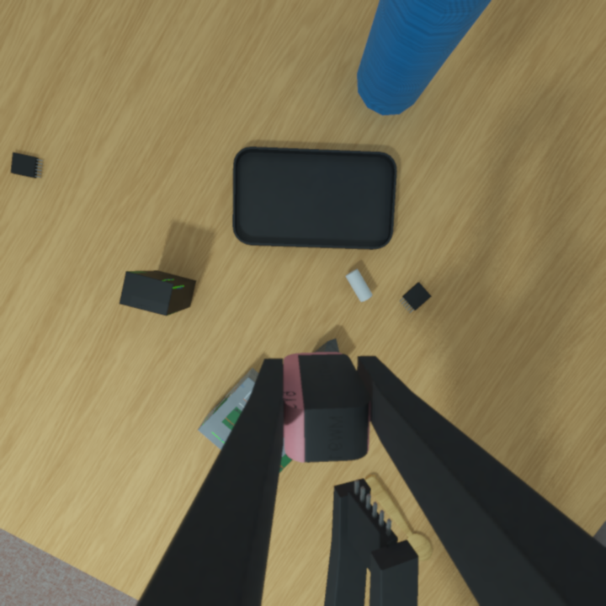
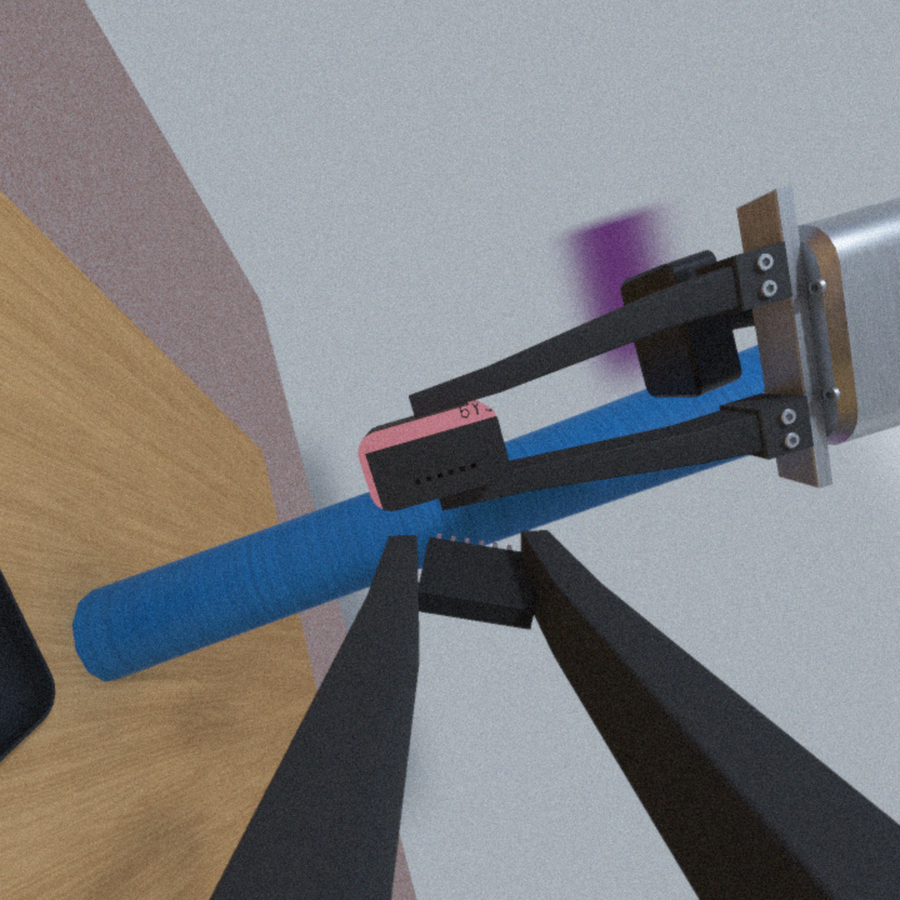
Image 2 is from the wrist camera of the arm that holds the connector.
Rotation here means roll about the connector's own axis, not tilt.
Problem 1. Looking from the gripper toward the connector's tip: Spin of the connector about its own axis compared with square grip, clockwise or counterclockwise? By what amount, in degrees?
Clockwise, 9°
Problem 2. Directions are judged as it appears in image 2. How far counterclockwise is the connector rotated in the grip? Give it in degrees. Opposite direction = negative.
-9
